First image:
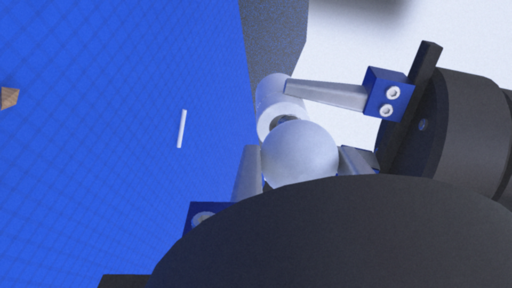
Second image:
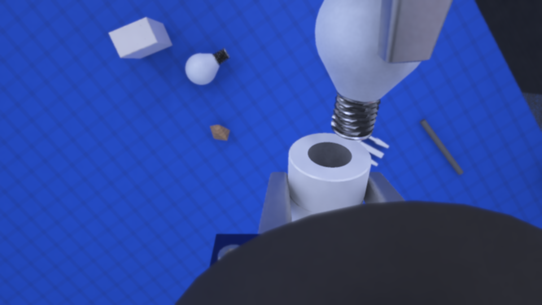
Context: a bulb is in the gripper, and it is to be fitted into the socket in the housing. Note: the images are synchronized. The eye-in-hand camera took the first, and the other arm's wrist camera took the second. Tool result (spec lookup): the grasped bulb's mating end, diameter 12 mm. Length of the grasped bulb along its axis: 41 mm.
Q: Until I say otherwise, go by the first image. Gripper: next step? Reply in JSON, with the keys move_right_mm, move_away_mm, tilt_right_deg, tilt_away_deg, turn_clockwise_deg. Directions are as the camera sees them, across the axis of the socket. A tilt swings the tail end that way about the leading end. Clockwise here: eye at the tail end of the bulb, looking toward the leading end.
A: {"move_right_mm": -2.7, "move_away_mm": 4.4, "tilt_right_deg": -1, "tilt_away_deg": 3, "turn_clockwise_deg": 0}
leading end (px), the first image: (289, 126)
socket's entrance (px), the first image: (283, 127)
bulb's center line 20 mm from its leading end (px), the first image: (295, 148)
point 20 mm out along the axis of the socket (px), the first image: (287, 150)
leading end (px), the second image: (351, 129)
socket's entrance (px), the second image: (329, 154)
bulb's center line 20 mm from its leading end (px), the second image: (365, 61)
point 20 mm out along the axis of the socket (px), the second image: (336, 93)
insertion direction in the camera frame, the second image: [0.00, 0.82, 0.58]
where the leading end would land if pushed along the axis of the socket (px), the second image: (347, 155)
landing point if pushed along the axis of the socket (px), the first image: (287, 117)
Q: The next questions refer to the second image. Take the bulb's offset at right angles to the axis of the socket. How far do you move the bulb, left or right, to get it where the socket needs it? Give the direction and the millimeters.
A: 5 mm left
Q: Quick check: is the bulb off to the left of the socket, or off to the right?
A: It's off to the right.
